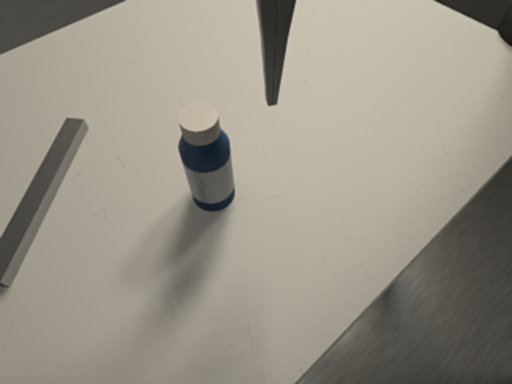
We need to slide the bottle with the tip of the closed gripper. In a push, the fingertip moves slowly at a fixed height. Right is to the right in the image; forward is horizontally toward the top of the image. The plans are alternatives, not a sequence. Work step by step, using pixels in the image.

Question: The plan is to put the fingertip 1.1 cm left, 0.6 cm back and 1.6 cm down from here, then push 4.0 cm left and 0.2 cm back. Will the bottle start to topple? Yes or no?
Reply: Center of mass: (208, 164)
Path: (255, 124) to (199, 127)
The push is 8.9 cm up, and the edge of the base is 2.0 cm past the center of mass.
Tipping takes table friction over about 0.2, and most tables have more.
Answer: Yes

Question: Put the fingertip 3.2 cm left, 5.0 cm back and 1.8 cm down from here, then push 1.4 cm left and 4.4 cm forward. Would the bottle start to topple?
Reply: Center of mass: (208, 164)
Path: (223, 176) to (208, 127)
The push is 8.7 cm up, and the edge of the base is 2.0 cm past the center of mass.
Tipping takes table friction over about 0.2, and most tables have more.
Answer: Yes.
